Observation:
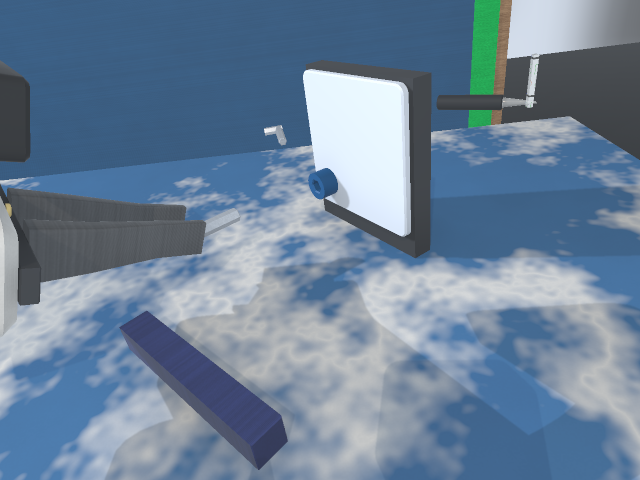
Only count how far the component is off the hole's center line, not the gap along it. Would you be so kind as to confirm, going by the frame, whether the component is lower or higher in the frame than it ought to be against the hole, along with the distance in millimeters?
Higher, 2.9 mm

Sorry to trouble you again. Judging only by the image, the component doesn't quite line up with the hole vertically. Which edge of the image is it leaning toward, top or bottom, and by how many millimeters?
Top, 2.9 mm
